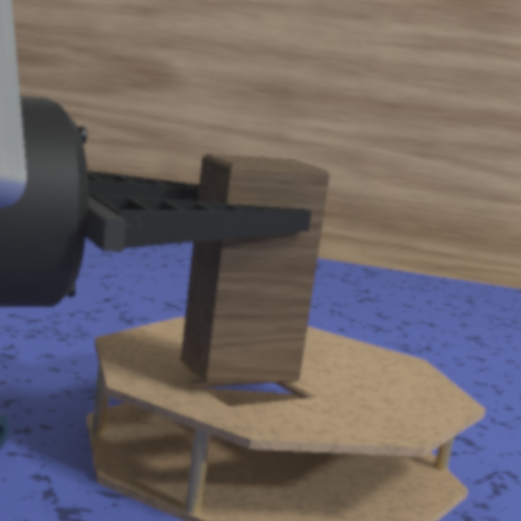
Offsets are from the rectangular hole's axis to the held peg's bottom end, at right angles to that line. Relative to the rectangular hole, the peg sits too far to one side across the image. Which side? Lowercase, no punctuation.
left

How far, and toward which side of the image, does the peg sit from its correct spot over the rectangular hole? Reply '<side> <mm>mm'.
left 5.2mm

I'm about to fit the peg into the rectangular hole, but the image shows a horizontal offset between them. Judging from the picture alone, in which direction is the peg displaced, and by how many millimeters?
Left, 5.2 mm.

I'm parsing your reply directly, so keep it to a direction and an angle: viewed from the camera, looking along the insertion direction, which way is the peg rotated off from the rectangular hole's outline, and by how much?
clockwise 10°

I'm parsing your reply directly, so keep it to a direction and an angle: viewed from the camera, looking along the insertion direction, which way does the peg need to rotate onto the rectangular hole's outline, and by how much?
counterclockwise 10°

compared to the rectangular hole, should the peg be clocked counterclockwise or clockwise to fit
counterclockwise
